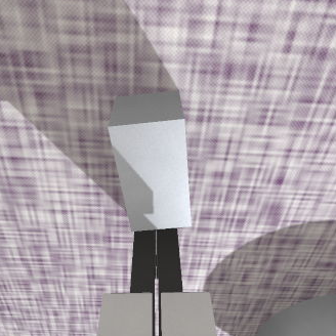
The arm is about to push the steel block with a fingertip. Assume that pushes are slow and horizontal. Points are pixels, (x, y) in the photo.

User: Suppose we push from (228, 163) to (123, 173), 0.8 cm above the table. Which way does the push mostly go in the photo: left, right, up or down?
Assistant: left

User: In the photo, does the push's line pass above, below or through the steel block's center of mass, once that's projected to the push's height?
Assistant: Below it

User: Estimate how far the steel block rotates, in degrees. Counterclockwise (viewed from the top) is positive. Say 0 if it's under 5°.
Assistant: -60
